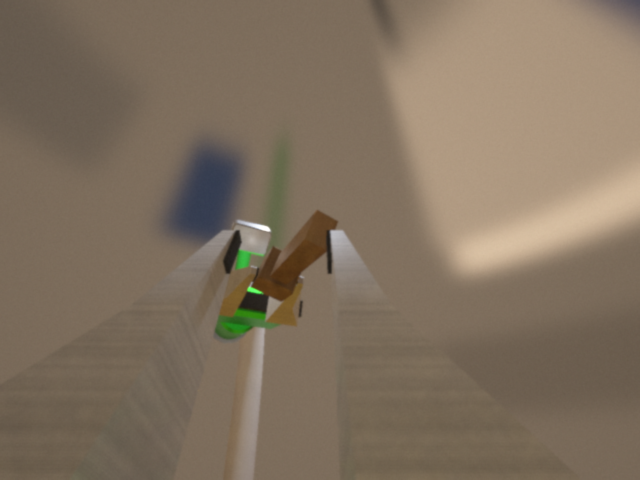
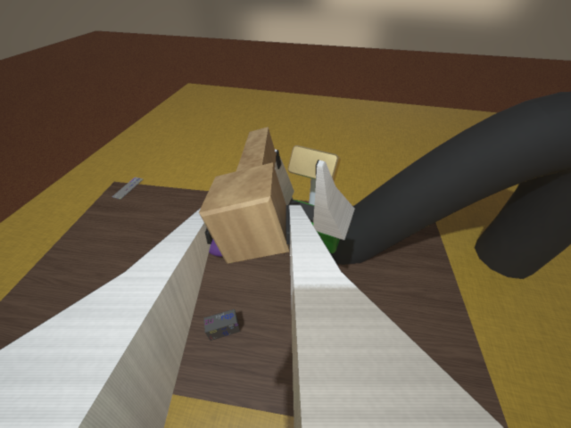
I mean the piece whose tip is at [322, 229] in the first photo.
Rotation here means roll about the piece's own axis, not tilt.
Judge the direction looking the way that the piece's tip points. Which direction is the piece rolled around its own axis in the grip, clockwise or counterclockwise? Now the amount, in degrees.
Counterclockwise, 15°
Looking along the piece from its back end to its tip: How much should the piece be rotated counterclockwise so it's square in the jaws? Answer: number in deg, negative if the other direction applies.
-15
